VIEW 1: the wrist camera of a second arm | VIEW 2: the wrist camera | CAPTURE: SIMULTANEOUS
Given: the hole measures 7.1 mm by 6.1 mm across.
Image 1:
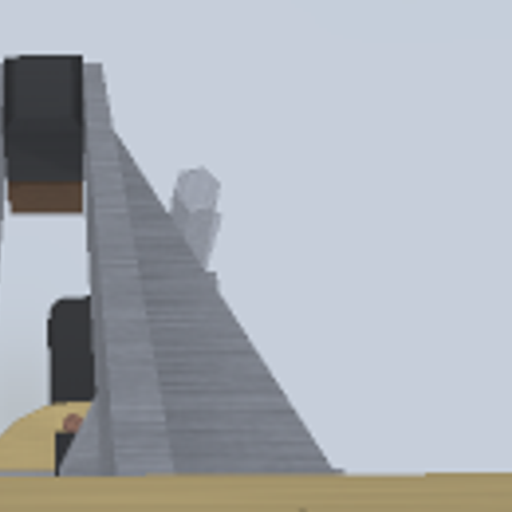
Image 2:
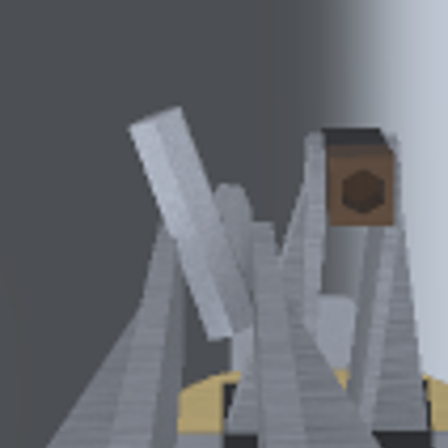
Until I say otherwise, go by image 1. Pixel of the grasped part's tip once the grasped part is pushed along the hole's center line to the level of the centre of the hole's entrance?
(197, 186)
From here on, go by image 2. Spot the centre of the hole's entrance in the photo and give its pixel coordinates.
(363, 192)
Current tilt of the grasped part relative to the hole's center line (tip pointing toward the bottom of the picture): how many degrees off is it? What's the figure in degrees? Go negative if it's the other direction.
3.6
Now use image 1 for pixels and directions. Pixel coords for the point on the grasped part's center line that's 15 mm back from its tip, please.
(189, 228)
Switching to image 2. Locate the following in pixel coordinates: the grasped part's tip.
(228, 203)
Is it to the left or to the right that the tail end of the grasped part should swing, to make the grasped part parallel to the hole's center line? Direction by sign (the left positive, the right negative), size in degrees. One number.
-0.5
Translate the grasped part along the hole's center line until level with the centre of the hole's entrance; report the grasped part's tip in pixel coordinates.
(228, 203)
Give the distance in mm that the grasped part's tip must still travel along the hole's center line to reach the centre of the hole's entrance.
0.3 mm
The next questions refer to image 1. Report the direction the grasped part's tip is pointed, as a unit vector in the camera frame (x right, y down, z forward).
[-0.04, -0.49, -0.87]
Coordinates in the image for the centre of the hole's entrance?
(46, 179)
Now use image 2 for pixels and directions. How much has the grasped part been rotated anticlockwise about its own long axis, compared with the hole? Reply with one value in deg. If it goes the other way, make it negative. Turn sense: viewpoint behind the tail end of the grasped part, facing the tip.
19.6
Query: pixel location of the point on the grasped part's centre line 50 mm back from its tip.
(225, 279)
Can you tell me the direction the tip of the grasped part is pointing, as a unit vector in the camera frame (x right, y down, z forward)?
[0.03, -0.14, 0.99]
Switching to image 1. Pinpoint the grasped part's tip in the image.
(196, 187)
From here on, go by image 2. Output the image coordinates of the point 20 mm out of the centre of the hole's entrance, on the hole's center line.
(376, 226)
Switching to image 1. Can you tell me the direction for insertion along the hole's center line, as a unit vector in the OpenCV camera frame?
[-0.03, -0.55, -0.84]
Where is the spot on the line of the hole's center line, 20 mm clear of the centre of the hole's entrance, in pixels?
(48, 241)
